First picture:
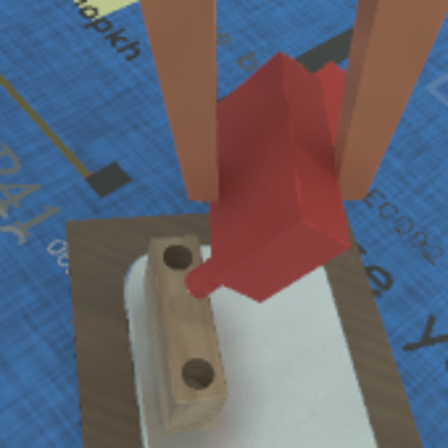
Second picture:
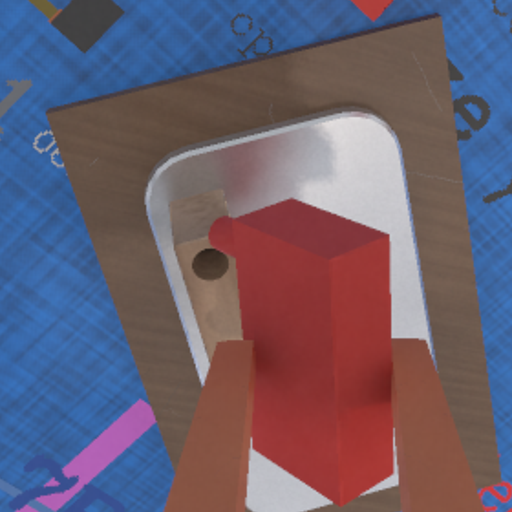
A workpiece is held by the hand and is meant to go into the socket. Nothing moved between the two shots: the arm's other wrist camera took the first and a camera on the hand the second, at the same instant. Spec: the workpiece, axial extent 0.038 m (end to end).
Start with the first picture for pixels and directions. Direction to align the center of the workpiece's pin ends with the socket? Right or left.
Right

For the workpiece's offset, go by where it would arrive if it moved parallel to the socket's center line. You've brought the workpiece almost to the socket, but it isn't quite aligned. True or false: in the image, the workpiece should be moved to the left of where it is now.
False
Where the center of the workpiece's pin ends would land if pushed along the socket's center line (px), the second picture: (221, 269)
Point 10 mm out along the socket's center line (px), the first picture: (193, 292)

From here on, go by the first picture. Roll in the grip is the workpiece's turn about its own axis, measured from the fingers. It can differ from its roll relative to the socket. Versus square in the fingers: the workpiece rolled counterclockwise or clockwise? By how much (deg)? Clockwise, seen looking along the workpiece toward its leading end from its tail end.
2.8 degrees counterclockwise
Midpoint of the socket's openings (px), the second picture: (228, 325)
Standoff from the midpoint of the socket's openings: 15 mm
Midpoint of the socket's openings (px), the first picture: (187, 312)

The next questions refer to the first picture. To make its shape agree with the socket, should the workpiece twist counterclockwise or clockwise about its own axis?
Counterclockwise

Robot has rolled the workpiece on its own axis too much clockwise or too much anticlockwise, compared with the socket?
clockwise
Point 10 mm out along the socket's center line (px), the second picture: (233, 351)
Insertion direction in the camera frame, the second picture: [-0.19, -0.48, 0.86]
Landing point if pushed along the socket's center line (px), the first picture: (186, 262)

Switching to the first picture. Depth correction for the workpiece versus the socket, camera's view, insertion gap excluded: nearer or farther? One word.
nearer
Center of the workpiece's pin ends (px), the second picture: (228, 305)
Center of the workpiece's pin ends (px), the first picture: (194, 230)
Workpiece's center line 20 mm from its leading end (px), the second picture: (294, 339)
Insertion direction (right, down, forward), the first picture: [-0.16, 0.57, 0.80]

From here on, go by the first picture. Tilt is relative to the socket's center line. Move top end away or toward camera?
toward

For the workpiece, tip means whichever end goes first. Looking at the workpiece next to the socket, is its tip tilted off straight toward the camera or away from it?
Its tip is tilted off toward the camera.
